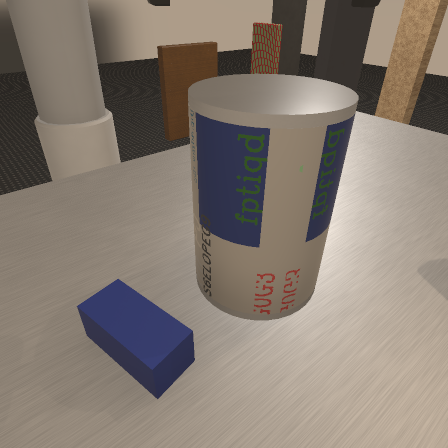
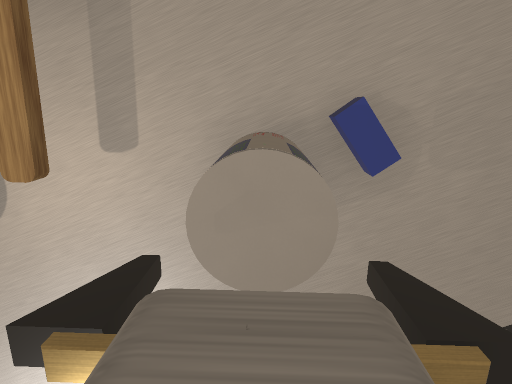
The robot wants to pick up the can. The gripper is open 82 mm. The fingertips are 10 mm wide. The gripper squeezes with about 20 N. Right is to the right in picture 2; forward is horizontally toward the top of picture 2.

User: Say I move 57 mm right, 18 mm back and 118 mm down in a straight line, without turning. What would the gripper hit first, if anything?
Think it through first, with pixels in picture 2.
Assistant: Path of the gripper's tip: [263, 268] to [339, 216]
Height above the table: 141 mm to 23 mm
After 36 mm, a finger hits the can at [202, 251].
Answer: The can
